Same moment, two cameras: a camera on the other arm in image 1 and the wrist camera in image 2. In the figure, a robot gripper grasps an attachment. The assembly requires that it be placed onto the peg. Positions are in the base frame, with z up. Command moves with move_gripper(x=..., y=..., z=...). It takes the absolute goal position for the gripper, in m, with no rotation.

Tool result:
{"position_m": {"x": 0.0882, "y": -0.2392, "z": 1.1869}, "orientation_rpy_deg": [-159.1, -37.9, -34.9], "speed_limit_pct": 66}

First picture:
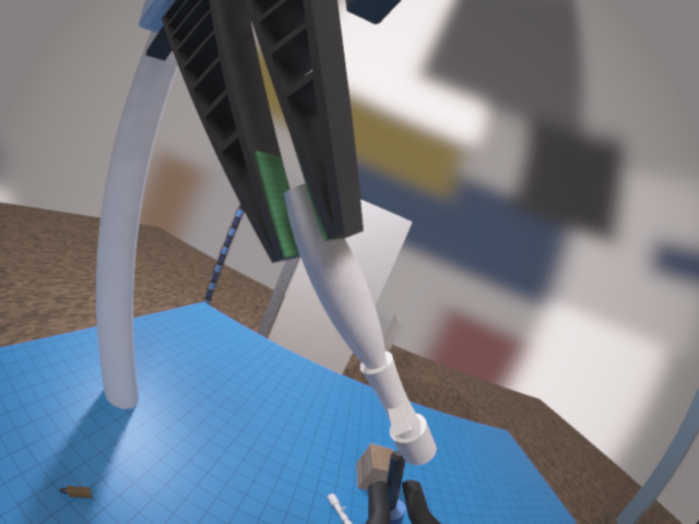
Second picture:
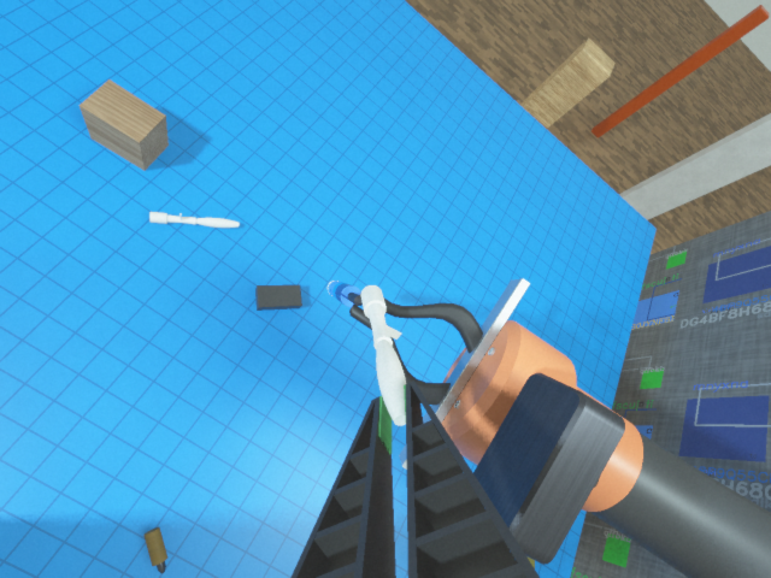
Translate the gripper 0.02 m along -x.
move_gripper(x=0.0682, y=-0.2392, z=1.1869)

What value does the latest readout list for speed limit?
66%
